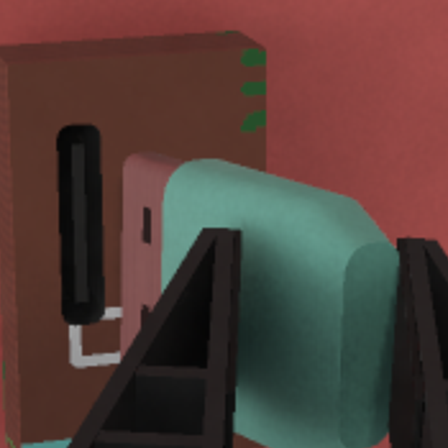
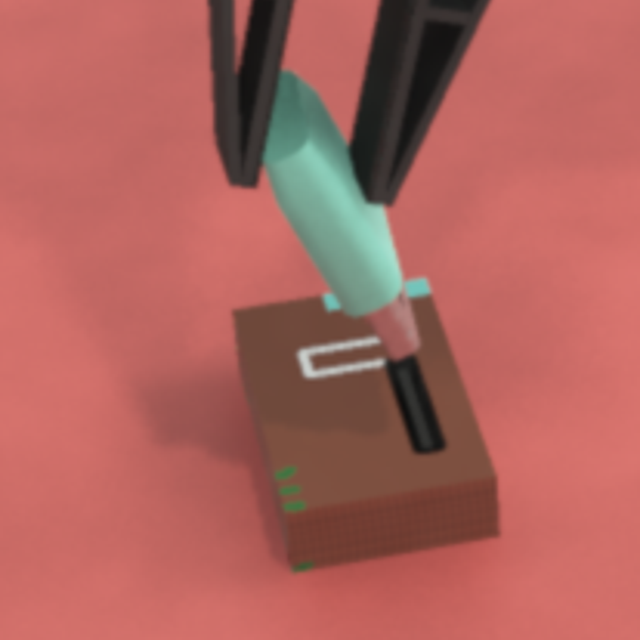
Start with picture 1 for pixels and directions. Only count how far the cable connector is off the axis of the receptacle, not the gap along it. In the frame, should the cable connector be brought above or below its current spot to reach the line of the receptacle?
Below

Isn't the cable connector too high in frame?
Yes

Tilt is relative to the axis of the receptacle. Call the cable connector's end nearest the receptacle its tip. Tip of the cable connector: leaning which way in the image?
Left

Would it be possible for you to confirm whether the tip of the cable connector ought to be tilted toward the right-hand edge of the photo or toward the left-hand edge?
It ought to be tilted toward the right-hand edge.

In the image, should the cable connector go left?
Yes

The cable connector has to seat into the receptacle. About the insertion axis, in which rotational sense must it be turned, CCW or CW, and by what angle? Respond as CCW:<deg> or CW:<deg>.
CCW:3

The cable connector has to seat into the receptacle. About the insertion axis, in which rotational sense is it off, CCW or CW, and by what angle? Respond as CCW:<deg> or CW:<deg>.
CW:3
